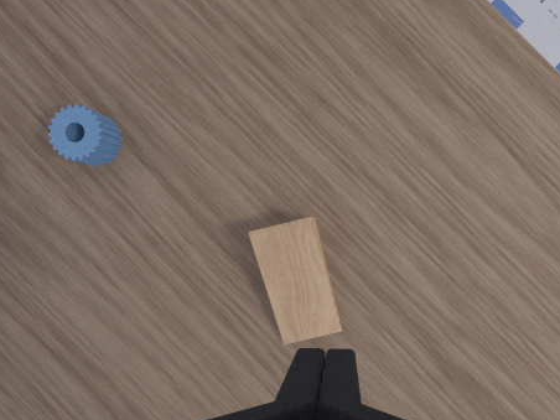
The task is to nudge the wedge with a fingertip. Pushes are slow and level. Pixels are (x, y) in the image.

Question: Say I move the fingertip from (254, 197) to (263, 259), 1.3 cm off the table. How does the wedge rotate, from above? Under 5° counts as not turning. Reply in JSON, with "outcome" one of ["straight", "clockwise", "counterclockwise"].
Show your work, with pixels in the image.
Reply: In the image, it goes mostly down.
The center of mass is at (294, 267).
The push's line passes left of the center of mass.
Pushing down, left of the center of mass, turns it counterclockwise.
Answer: {"outcome": "counterclockwise"}
